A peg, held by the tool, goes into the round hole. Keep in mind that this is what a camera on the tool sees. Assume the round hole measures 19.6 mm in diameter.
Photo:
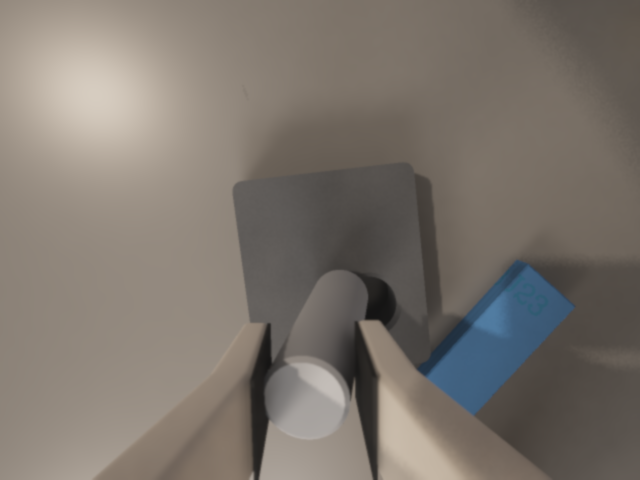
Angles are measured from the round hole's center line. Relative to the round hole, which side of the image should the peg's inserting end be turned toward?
Left

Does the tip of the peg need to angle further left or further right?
Further left

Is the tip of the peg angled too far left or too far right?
Too far right

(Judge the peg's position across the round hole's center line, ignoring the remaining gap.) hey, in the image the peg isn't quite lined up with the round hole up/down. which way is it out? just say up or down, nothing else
up

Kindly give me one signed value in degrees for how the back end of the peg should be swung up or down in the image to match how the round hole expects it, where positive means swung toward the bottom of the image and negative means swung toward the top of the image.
-4.8°

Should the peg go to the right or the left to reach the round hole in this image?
The right

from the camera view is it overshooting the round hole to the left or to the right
to the left

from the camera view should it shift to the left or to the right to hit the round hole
to the right
